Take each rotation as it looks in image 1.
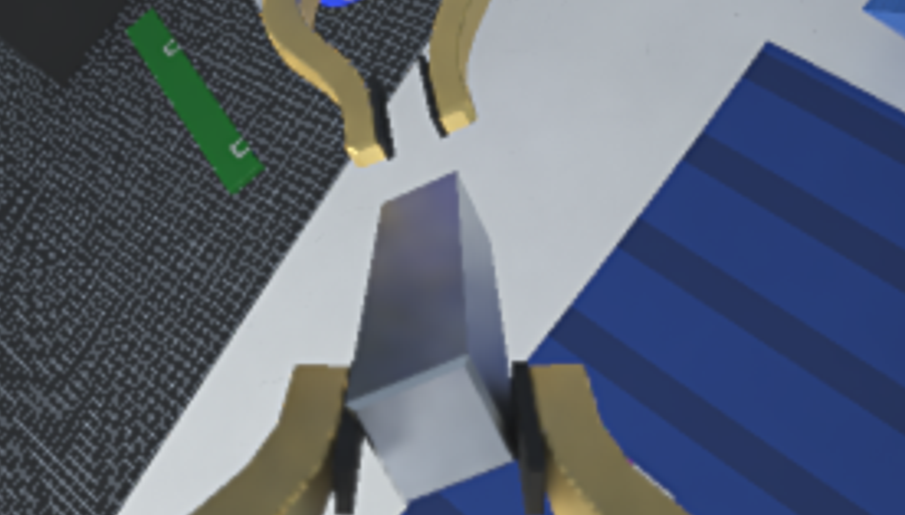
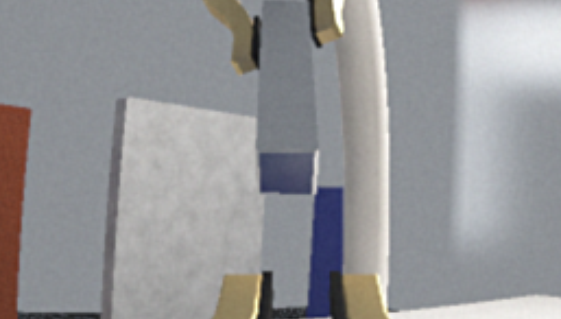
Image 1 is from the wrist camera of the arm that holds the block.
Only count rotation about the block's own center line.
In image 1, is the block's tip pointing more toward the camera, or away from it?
away
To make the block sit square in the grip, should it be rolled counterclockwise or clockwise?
clockwise
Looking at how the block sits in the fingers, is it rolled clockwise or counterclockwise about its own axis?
counterclockwise
